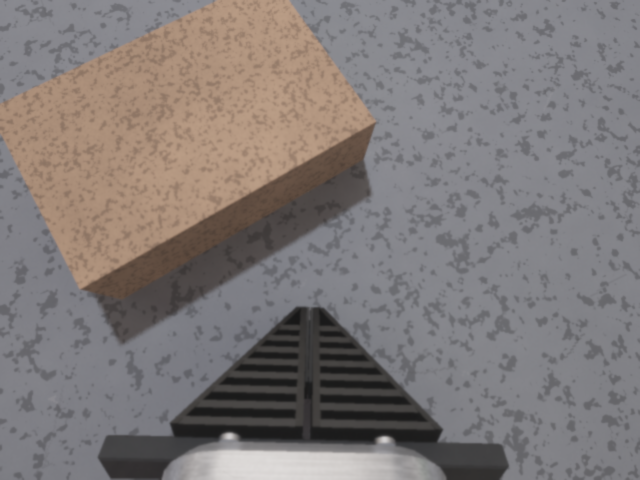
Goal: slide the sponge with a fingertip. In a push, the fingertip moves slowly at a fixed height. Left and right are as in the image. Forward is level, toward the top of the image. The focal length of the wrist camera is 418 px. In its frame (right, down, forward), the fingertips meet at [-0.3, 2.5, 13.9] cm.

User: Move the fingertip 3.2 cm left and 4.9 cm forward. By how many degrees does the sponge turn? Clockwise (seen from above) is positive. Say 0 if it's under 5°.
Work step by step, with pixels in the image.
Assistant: The push goes from [309, 316] to [221, 177].
In the image, it goes mostly up.
The center of mass is at [196, 136]. Projected to the push's height, it's at [201, 145].
The push's line passes through the center of mass.
Pushing up, through the center of mass, slides it with almost no turn.
Answer: 0

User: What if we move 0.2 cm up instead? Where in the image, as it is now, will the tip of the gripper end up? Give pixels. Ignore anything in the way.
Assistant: [309, 315]

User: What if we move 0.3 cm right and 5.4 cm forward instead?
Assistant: [320, 165]
